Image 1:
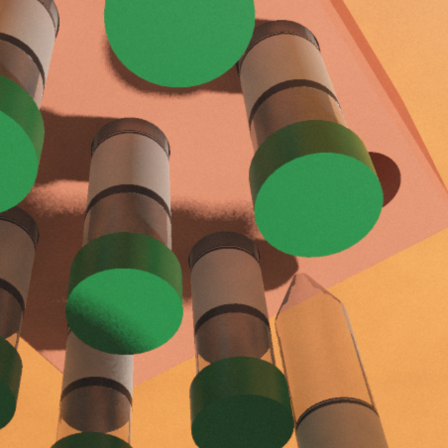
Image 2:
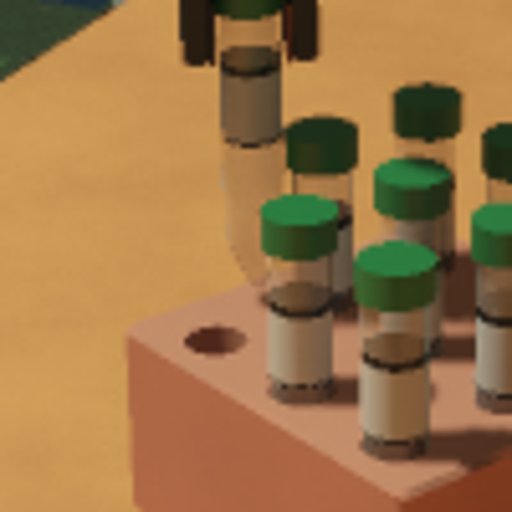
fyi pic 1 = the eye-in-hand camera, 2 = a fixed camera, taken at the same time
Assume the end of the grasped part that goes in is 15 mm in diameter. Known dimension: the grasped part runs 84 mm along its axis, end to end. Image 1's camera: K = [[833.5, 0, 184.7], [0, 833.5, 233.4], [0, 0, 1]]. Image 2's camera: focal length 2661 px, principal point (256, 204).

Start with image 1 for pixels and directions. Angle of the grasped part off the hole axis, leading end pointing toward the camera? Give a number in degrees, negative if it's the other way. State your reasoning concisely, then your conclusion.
Leading end at (301, 279)
30 mm back along its center line: (325, 379)
If it were straight, that would be at (323, 382)
The difference has a component of 2.6 px toward the camera
At about 3.6 px/mm, that's 2.6 / 3.6 = 0.7 mm
Its rear end leans asin(0.7 / 30) = 1° that way, so its leading end points away from the camera
Final answer: -1

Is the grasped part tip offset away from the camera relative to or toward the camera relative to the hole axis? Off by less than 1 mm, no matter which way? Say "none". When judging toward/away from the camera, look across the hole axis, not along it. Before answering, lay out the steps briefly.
Image 1: leading end at (301, 279), hole at (362, 184)
Image 2: leading end at (257, 285), hole at (215, 340)
Let g be the gap along the axis, d the offset away from image 1's camera, and s the offset to the right in image 1
s ≈ -17.8 mm
In image 1 it looks 15.1 mm out along the axis: 0.59 g + 0.8 d + 0.07 s = 15.1
In image 2 it looks 13.6 mm out along the axis: 0.89 g + 0.43 d - 0.15 s = 13.6
Solving: g = 3.7 mm, d = 17.7 mm
Final answer: Away

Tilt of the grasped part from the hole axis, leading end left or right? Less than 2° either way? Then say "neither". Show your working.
Leading end at (301, 279)
30 mm back along its center line: (325, 379)
If it were straight, that would be at (323, 382)
The difference has a component of 3.1 px right
At about 5.32 px/mm, that's 3.1 / 5.32 = 0.6 mm
Its rear end leans asin(0.6 / 30) = 1° that way, so its leading end points left
Final answer: neither
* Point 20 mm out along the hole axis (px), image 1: (384, 244)
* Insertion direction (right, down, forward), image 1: [-0.03, -0.61, 0.79]
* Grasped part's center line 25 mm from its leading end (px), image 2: (254, 196)
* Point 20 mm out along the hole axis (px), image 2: (213, 266)
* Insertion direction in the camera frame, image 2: [0.02, 0.91, 0.41]
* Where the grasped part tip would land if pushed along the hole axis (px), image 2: (257, 299)
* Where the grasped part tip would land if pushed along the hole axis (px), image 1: (298, 268)

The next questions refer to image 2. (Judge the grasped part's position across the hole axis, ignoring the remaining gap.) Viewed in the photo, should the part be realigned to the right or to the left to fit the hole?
Left
